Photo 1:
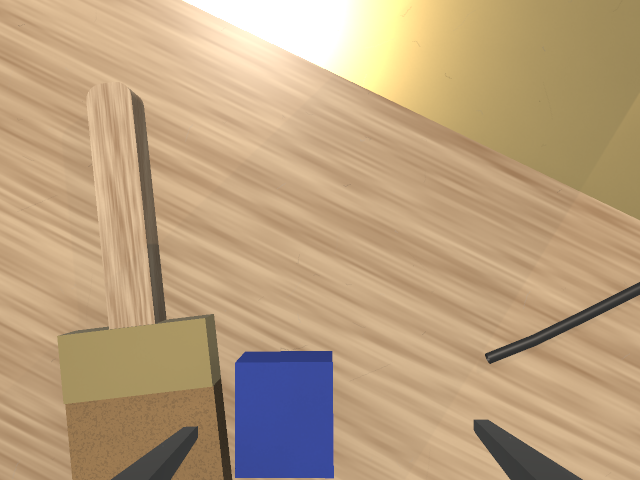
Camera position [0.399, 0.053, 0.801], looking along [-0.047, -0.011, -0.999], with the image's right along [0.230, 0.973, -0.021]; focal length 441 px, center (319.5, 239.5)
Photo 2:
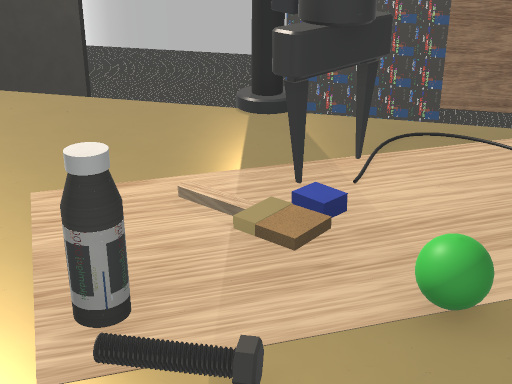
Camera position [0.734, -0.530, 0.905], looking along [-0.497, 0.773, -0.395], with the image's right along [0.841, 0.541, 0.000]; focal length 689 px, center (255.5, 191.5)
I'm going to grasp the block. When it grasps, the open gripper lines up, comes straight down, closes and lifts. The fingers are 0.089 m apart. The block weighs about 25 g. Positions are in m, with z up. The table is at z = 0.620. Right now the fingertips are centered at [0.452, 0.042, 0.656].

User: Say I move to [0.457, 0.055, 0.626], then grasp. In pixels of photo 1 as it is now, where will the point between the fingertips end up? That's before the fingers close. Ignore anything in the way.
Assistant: [370, 402]

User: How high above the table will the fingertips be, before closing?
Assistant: 0.006 m

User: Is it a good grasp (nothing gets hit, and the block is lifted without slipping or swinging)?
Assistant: No
